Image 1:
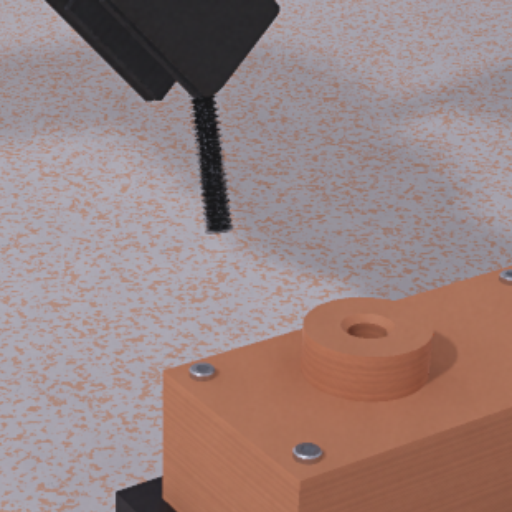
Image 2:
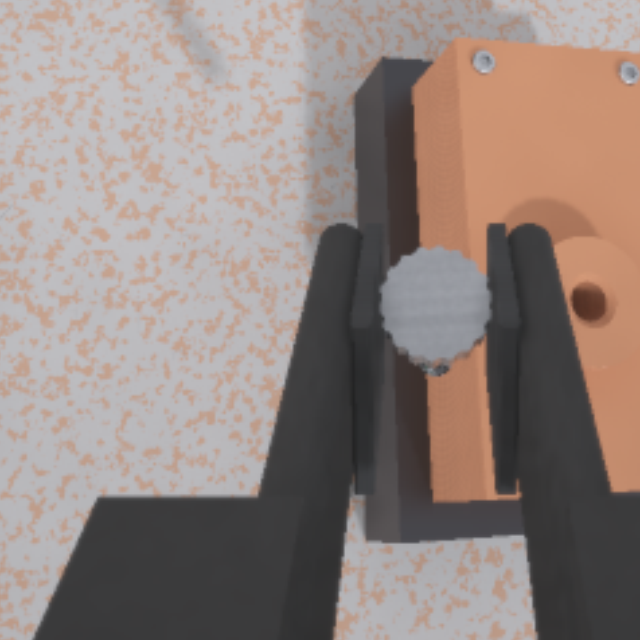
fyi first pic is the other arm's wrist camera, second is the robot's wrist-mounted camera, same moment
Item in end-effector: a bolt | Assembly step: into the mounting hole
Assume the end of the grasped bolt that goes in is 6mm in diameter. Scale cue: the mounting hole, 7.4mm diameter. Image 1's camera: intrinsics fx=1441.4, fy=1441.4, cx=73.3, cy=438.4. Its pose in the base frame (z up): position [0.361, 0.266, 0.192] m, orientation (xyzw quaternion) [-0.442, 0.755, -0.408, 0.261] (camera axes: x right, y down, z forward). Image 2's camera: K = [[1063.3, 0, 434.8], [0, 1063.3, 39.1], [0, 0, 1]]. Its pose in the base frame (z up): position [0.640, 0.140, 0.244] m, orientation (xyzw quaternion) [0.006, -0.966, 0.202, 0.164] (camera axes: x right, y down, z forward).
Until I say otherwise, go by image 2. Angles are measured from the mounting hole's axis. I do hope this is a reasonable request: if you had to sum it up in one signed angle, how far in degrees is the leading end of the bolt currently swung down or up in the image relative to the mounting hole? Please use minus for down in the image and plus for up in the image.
-8°

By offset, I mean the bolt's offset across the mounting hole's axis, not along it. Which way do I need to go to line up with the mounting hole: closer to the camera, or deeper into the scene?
Deeper into the scene.

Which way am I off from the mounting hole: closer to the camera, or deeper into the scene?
Closer to the camera.

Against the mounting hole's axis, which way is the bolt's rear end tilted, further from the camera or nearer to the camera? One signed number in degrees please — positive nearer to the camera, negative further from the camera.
17

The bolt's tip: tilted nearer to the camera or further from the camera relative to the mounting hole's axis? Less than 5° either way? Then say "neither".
further
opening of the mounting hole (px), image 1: (367, 325)
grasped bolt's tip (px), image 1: (219, 231)
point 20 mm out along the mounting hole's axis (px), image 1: (376, 226)
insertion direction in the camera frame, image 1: [0.03, 0.85, 0.53]
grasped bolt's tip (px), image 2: (435, 358)
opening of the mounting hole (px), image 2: (592, 300)
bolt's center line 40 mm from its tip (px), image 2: (435, 308)
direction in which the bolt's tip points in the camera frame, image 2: [0.00, 0.43, 0.90]
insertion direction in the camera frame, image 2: [-0.32, 0.39, 0.86]
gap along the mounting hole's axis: 8.8 mm
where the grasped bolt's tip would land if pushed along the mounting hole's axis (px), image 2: (419, 364)
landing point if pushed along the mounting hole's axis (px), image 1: (218, 272)
